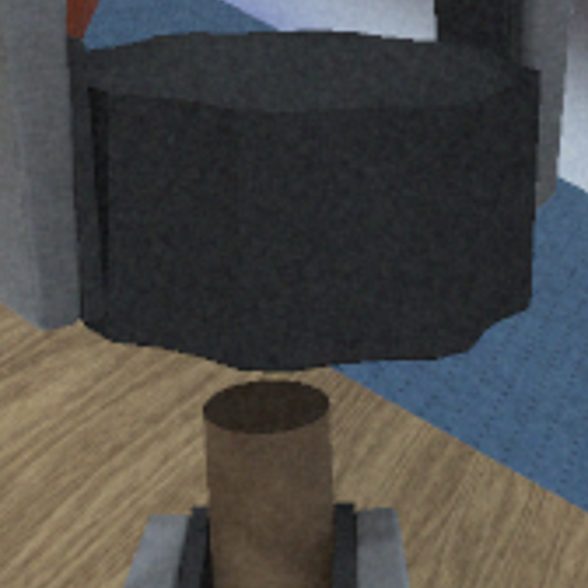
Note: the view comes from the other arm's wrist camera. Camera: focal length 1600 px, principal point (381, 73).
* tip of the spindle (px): (266, 405)
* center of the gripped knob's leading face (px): (299, 291)
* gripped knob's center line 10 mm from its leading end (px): (302, 133)
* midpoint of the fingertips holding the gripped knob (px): (292, 250)
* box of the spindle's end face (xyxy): [203, 379, 329, 433]
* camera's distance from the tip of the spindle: 10.2 cm
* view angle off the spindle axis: 66°
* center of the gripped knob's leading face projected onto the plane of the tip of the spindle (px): (303, 397)
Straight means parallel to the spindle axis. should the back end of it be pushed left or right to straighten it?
left
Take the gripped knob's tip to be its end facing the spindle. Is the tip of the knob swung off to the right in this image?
No.
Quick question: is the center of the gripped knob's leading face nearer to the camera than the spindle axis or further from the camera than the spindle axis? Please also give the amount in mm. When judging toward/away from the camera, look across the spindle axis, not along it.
further, 0.9 mm
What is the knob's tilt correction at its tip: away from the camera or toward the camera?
The tip needs 3° away from the camera.
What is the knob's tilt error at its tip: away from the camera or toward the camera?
The tip is off by 3° toward the camera.
